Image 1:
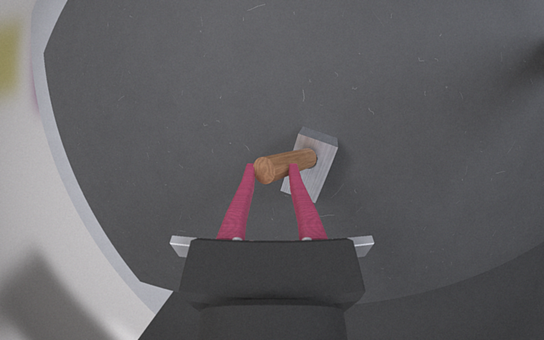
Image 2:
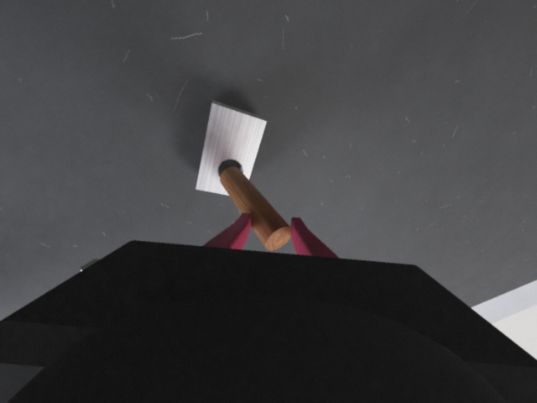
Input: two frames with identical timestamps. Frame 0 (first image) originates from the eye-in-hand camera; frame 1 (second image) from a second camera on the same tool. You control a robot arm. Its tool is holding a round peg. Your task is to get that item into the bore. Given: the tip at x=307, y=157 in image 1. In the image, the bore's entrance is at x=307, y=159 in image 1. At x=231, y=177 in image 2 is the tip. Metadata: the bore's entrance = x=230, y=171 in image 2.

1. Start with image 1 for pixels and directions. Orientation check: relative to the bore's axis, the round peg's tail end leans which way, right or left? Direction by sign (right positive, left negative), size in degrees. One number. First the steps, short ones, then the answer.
Tip at x=307, y=157
50 mm back along its center line: x=282, y=165
If it were straight, that would be at x=300, y=178
The difference has a component of 21.7 px left
At about 1.21 px/mm, that's 21.7 / 1.21 = 17.9 mm
Its tail end leans asin(17.9 / 50) = 21° that way, so its tip points right
Answer: -21
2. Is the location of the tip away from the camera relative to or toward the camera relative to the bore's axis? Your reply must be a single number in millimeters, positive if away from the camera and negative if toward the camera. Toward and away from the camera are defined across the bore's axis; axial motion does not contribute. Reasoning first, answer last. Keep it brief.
Image 1: tip at x=307, y=157, bore at x=307, y=159
Image 2: tip at x=231, y=177, bore at x=230, y=171
Let g be the gap along the axis, d the offset away from image 1's camera, and s the offset to the right in image 1
s ≈ -0.8 mm
In image 1 it looks -1.3 mm out along the axis: 0.36 g + 0.93 d = -1.3
In image 2 it looks 5.1 mm out along the axis: 0.36 g - 0.86 d - 0.36 s = 5.1
Solving: g = 5.2 mm, d = -3.4 mm
Answer: -3.4
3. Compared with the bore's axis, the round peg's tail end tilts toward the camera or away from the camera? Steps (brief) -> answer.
Tip at x=307, y=157
50 mm back along its center line: x=282, y=165
If it were straight, that would be at x=300, y=178
The difference has a component of 4.8 px toward the camera
At about 1.09 px/mm, that's 4.8 / 1.09 = 4.4 mm
Its tail end leans asin(4.4 / 50) = 5° that way, so its tip points away from the camera
Answer: Toward
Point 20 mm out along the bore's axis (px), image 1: x=305, y=166
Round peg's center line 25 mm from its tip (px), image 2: x=243, y=193
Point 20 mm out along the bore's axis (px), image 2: x=232, y=180
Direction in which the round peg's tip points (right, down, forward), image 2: [-0.52, -0.58, 0.63]
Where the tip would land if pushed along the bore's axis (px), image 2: x=230, y=175
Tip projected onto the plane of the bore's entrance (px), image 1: x=308, y=156
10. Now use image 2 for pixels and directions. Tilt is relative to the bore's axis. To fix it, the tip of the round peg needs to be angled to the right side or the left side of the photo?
It needs to be angled to the right side.
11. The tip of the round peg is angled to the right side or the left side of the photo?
It is angled to the left side.
